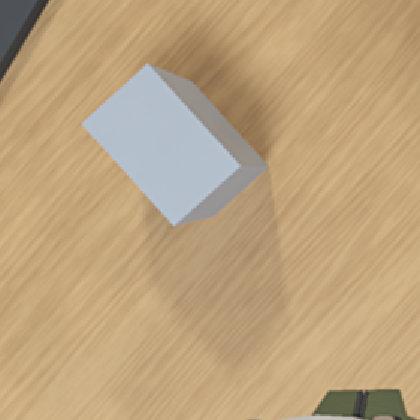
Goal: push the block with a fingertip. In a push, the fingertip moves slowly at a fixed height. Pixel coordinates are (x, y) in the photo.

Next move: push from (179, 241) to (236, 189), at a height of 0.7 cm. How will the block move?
It slides, and turns counterclockwise by about 35° (seen from above).
